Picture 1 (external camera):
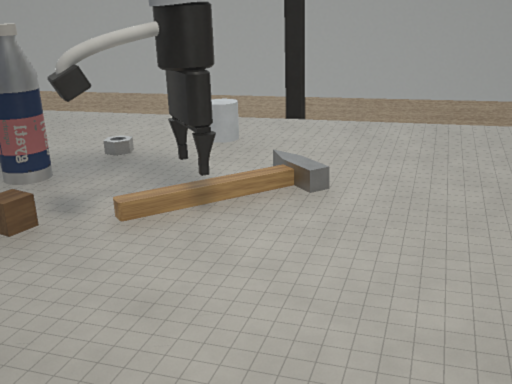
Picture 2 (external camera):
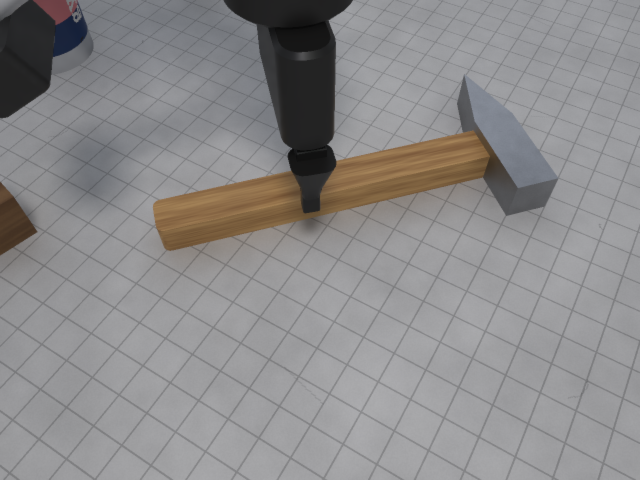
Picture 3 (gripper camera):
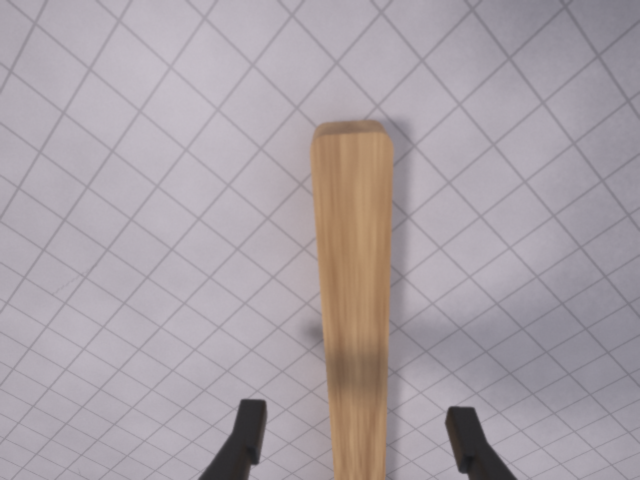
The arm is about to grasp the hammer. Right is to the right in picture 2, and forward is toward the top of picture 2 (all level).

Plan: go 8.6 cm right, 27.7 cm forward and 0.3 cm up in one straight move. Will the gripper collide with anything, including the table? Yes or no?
Yes
